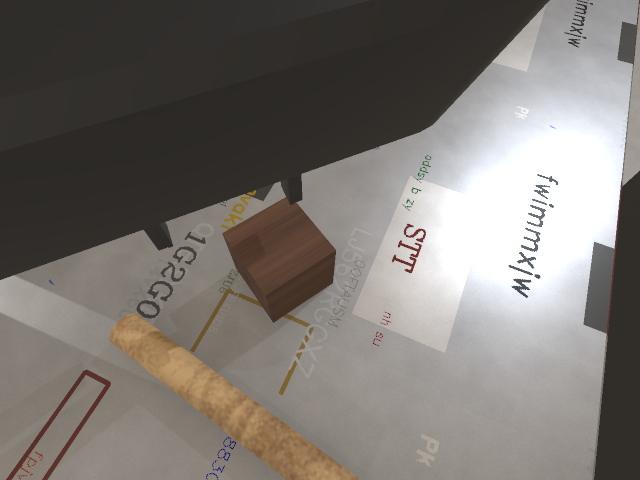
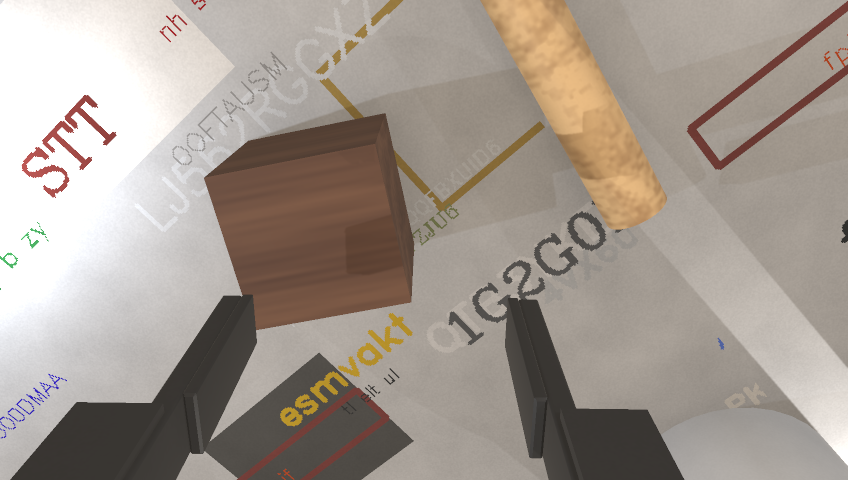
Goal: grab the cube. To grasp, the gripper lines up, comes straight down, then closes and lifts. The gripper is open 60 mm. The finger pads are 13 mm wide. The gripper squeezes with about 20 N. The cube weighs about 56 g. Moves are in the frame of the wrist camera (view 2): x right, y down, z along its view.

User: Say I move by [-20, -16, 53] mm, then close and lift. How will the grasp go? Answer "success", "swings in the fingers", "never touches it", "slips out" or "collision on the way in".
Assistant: success
